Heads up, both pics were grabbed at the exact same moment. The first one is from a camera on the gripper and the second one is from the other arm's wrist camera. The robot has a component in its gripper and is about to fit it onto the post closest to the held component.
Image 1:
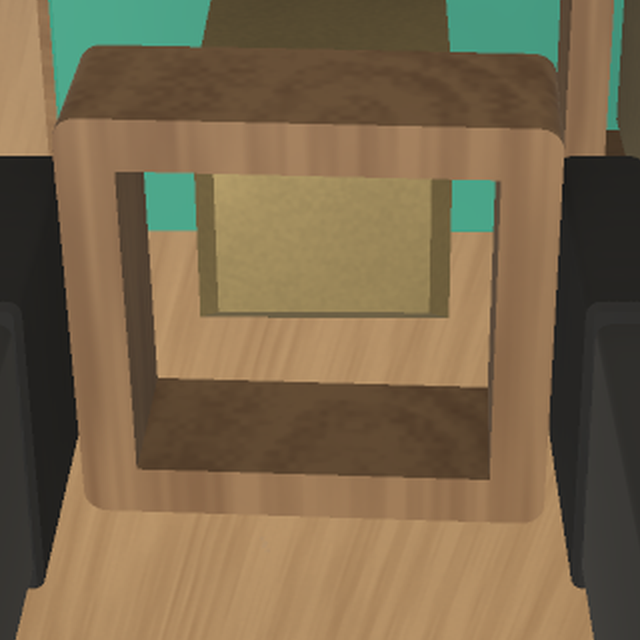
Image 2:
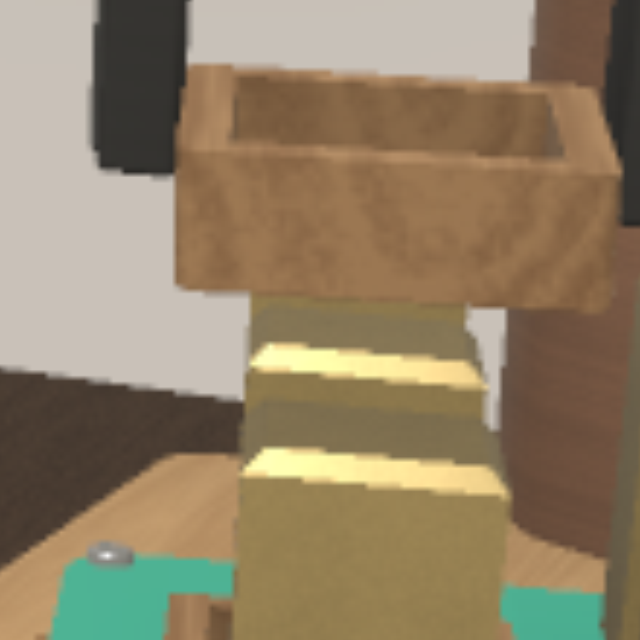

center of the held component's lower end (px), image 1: (319, 245)
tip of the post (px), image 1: (322, 221)
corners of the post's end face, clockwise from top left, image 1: (211, 125), (432, 126), (429, 312), (218, 311)
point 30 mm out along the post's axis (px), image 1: (311, 421)
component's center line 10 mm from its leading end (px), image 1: (311, 318)
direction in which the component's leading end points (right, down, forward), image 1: [0.05, -0.45, 0.89]
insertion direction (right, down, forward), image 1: [0.01, -0.41, 0.91]
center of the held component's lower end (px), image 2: (390, 251)
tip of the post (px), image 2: (376, 432)
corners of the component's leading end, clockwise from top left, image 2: (185, 193), (584, 215), (612, 315), (173, 291)
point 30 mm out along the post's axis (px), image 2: (402, 85)
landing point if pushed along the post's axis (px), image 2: (377, 416)
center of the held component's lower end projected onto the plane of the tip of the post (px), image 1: (324, 159)
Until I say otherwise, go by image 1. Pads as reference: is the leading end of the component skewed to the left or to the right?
right
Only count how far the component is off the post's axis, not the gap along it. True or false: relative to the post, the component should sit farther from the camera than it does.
True
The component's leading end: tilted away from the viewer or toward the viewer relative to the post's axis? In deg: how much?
toward, 3.2 deg
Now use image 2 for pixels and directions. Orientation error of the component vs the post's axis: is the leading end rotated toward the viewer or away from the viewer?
away
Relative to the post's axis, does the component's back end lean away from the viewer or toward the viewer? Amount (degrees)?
toward, 3.1 deg
